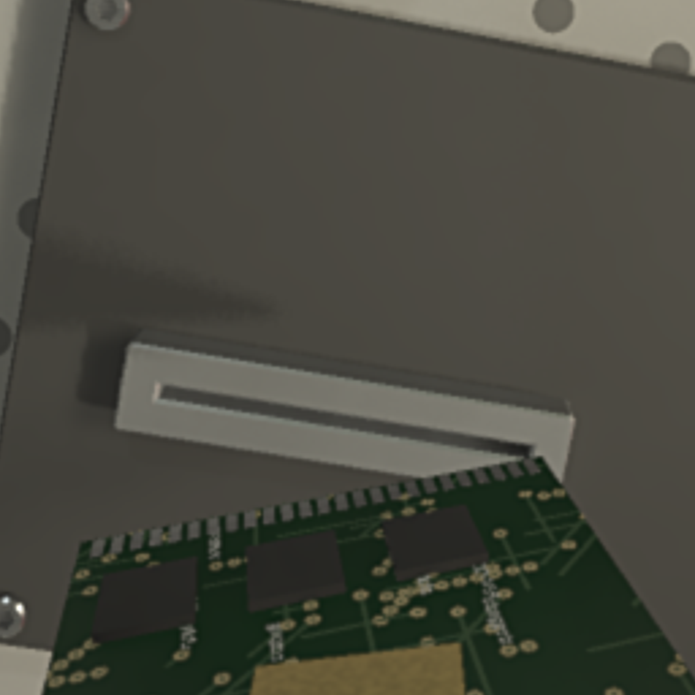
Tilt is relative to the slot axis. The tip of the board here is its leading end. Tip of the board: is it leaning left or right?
Left.
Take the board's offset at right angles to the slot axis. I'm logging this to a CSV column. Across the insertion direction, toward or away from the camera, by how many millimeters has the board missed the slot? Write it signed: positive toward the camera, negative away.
2.8
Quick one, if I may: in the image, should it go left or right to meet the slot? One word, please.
right
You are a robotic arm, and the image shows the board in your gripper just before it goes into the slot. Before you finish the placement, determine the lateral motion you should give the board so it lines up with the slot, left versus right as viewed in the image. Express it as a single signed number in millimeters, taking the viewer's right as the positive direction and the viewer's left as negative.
+1.8 mm
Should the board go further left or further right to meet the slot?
right
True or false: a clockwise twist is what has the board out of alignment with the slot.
False
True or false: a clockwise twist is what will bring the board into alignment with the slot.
True
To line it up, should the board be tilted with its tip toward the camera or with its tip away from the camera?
Tilt it 3° with its tip toward the camera.
